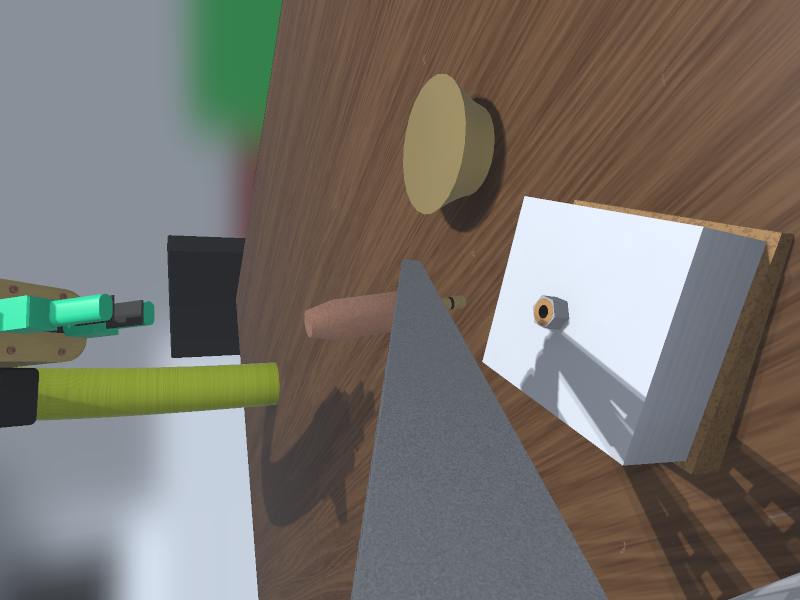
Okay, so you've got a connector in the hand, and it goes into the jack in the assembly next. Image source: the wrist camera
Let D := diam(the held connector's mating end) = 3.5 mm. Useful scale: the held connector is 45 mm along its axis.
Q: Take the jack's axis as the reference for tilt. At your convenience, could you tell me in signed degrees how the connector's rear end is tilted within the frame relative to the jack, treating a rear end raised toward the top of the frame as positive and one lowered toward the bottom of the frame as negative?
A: -12°

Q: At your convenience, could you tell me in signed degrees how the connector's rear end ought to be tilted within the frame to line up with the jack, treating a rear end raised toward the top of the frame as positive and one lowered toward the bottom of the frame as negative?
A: +12°

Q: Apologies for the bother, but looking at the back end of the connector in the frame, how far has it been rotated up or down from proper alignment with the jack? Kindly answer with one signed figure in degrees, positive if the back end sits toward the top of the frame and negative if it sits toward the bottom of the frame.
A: -12°

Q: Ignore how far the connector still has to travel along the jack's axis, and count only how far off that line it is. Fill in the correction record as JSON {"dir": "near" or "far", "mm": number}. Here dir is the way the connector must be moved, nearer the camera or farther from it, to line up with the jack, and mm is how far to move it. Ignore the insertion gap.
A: {"dir": "near", "mm": 3.8}

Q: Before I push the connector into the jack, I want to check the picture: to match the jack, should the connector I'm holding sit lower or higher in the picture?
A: lower
